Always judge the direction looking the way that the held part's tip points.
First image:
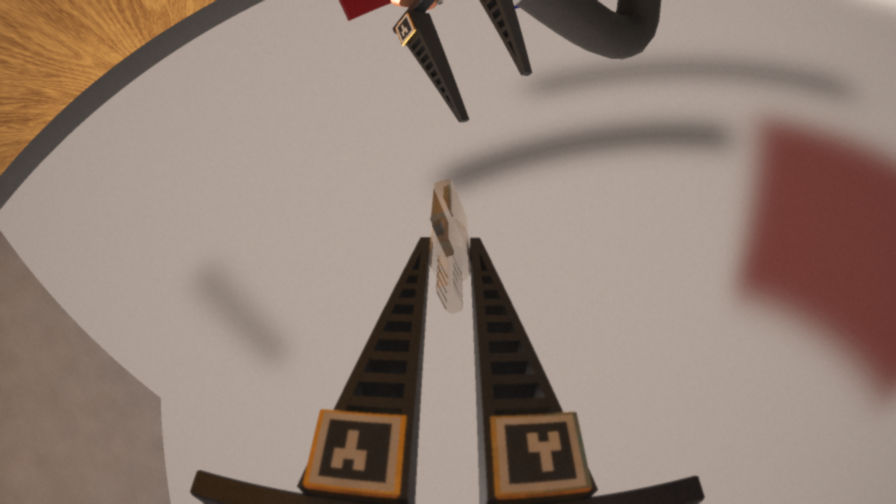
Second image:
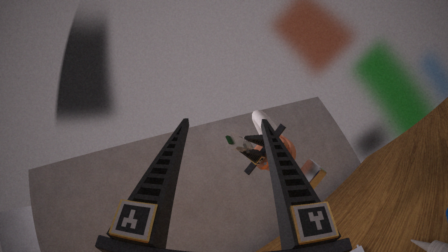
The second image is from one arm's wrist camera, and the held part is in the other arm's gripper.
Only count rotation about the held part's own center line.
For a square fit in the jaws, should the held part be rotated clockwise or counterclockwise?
clockwise
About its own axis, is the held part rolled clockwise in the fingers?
no
